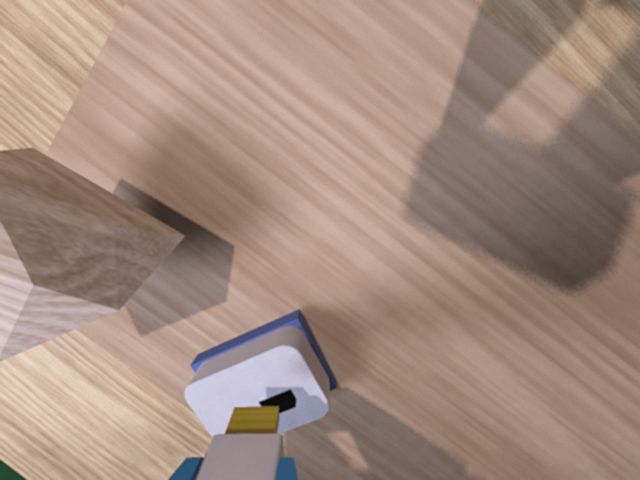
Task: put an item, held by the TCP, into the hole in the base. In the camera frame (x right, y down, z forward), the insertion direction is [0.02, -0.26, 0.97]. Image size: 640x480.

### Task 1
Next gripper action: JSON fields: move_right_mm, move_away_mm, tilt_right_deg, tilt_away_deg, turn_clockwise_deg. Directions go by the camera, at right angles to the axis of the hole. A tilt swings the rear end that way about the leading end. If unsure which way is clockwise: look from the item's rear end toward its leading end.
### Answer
{"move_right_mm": 7.0, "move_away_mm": 13.1, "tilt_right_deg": -1, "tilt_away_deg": 1, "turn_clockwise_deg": -25}
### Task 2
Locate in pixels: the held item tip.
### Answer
[257, 416]
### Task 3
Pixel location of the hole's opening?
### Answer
[279, 403]
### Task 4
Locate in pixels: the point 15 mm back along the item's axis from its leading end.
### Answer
[247, 457]
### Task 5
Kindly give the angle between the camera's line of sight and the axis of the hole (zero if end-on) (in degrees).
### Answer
44
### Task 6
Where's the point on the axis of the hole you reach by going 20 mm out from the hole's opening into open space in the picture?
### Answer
[271, 446]
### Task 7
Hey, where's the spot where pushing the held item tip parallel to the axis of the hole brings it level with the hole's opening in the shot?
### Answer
[269, 374]
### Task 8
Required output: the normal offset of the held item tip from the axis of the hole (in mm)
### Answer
15
